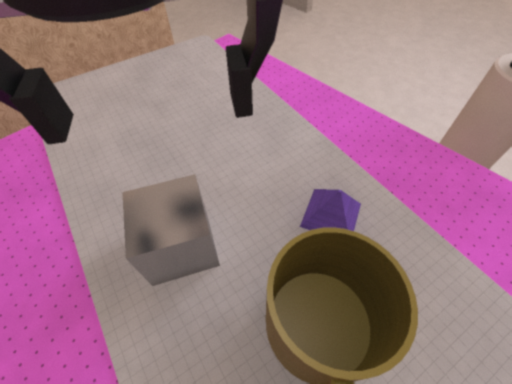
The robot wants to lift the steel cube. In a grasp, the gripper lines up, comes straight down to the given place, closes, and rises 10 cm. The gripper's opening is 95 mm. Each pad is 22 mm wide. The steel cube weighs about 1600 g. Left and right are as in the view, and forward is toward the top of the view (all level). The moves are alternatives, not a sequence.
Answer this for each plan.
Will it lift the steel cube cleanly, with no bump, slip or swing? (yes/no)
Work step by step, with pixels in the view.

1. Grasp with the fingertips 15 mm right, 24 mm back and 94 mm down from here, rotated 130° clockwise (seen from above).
Open fingertips: (164, 278) and (232, 186)
Their height above the table: 38 mm
Way in: clear.
The fingers overlap it by 21 mm from their tips.
They meet a corner or a slope.
That's too steep for friction to hold.
Answer: no

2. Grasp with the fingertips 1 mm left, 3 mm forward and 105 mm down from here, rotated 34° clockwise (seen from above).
Open fingertips: (145, 191) and (236, 225)
Their height above the table: 27 mm
Way in: clear.
The fingers overlap it by 32 mm from their tips.
They meet a corner or a slope.
That's too steep for friction to hold.
Answer: no
